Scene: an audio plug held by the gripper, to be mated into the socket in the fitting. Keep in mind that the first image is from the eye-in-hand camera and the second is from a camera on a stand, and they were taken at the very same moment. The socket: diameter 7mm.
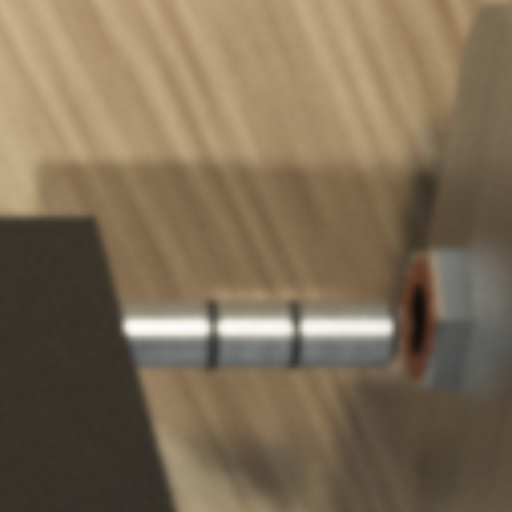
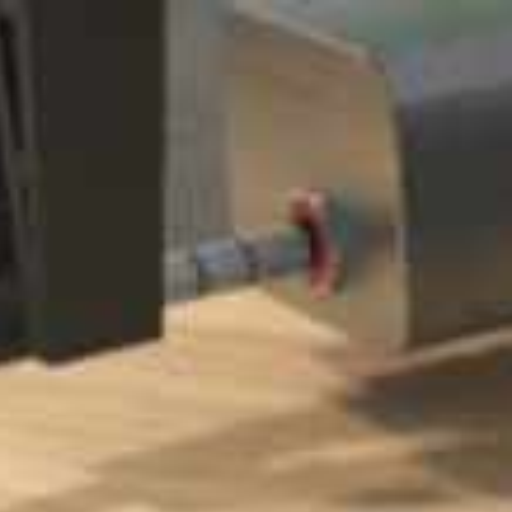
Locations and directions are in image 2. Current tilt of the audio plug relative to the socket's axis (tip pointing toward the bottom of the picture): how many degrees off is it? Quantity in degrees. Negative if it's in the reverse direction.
-0.9
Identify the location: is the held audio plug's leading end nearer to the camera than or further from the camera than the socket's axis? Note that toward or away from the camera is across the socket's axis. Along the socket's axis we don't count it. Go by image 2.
Nearer
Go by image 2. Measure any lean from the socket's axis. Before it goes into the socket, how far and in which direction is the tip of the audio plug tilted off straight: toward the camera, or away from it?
2.7° away from the camera
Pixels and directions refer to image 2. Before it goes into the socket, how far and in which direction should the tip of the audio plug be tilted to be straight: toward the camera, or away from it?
2.7° toward the camera
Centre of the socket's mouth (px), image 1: (418, 319)
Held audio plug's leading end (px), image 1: (394, 334)
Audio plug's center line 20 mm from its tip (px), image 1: (177, 334)
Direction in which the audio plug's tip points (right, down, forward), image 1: [1.00, 0.00, 0.00]
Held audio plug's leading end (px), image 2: (302, 248)
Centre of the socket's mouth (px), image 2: (309, 242)
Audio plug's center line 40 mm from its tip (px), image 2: (33, 315)
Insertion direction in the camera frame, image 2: [0.85, -0.31, 0.43]
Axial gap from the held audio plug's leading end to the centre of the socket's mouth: 1.9 mm
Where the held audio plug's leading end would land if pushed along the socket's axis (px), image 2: (315, 245)
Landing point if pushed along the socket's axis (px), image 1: (414, 335)
